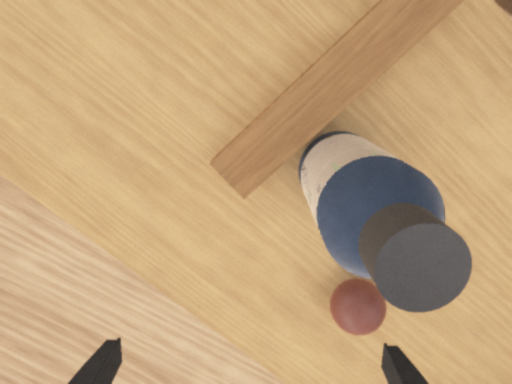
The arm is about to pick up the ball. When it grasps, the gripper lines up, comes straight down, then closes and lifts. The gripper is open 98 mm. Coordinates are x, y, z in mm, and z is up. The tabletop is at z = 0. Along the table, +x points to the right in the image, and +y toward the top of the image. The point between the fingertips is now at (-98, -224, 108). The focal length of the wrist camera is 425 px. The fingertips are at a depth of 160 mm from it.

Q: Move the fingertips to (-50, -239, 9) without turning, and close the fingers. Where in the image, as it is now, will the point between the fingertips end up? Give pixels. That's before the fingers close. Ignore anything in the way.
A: (332, 272)

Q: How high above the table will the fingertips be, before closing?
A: 9 mm

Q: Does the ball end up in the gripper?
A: No
